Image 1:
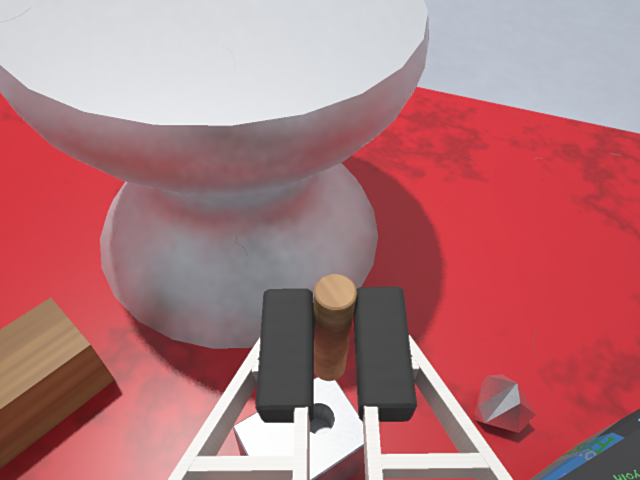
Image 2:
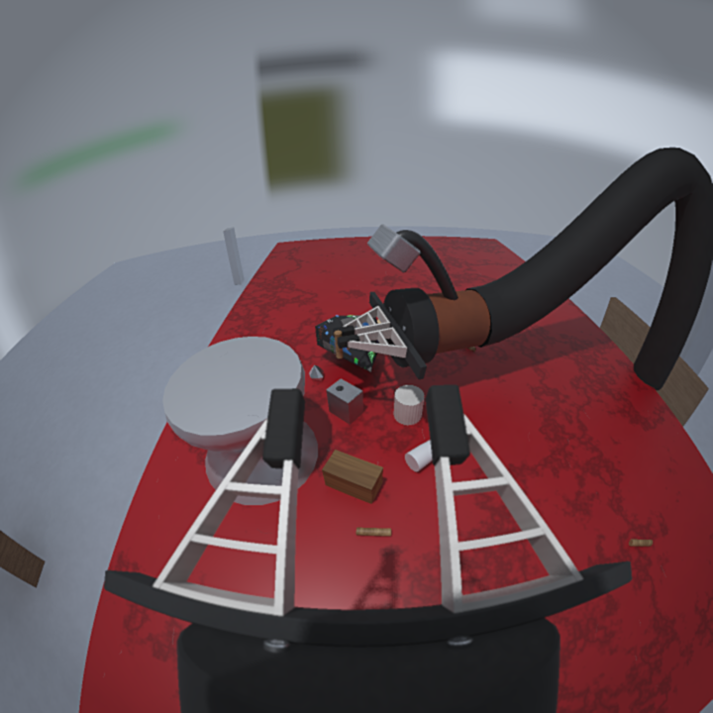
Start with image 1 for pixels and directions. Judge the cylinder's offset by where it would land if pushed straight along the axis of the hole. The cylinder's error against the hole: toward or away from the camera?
Toward
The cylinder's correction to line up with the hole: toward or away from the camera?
Away
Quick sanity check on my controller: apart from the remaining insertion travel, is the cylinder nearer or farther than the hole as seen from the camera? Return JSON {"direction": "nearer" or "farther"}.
{"direction": "nearer"}
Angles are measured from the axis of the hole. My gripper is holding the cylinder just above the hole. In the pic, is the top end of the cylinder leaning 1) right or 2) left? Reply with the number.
2
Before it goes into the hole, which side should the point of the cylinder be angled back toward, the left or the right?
It should be angled back toward the left.
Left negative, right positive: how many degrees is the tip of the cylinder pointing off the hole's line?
2°
